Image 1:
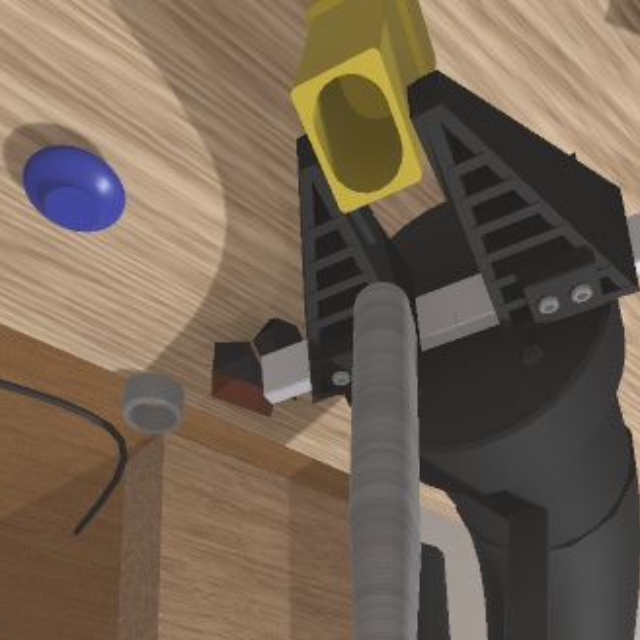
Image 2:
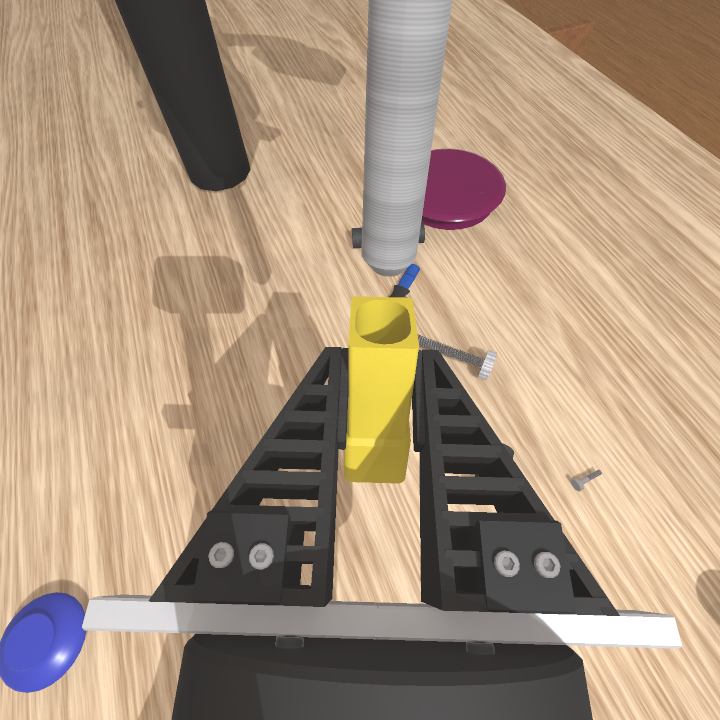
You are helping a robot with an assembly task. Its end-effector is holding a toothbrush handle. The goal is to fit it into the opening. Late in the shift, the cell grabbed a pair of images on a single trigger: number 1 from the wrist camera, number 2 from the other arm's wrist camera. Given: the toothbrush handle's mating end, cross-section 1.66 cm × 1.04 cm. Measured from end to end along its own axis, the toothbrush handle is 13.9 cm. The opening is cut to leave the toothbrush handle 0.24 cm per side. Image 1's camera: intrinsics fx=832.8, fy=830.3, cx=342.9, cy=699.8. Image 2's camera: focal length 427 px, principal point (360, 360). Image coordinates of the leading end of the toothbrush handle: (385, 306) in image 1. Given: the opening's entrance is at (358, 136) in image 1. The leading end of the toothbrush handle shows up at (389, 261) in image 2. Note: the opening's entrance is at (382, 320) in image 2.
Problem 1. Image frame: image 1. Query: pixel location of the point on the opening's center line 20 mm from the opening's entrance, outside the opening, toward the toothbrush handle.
(350, 185)

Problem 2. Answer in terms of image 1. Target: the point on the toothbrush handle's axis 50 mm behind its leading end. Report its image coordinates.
(385, 506)

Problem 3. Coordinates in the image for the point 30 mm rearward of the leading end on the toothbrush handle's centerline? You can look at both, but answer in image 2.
(404, 90)

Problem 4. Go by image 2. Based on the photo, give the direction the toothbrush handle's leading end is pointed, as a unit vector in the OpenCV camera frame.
[-0.02, 0.67, 0.74]

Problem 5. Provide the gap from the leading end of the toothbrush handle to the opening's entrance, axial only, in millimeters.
28.0 mm

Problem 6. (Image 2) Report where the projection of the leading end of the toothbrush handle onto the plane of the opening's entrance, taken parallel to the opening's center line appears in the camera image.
(382, 367)

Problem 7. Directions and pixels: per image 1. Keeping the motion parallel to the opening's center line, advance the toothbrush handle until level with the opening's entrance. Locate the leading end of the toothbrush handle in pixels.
(393, 232)

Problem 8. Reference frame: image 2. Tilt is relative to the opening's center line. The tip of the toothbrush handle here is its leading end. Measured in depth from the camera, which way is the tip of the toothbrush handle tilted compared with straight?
Away from the camera

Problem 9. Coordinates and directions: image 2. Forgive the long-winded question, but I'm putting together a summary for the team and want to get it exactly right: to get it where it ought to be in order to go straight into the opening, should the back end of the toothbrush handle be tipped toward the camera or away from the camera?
Away

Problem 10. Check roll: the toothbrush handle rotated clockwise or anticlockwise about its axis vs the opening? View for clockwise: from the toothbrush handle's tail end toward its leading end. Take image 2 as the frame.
clockwise

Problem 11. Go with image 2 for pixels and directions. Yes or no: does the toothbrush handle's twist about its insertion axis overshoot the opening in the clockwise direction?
Yes

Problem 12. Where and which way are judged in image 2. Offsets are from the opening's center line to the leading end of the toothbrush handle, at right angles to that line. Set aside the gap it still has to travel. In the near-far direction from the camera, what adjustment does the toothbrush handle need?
Move it farther from the camera.

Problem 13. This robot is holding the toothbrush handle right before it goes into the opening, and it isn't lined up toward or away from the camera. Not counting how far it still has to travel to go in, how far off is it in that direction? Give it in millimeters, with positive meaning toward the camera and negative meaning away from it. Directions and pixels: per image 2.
+19.7 mm

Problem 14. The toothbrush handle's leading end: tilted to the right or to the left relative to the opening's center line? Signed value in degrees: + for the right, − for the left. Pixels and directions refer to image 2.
-1

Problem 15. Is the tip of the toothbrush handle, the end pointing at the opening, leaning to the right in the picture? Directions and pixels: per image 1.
No

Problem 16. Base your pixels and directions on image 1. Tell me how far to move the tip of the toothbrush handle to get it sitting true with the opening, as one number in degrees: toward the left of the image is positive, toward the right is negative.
-4°
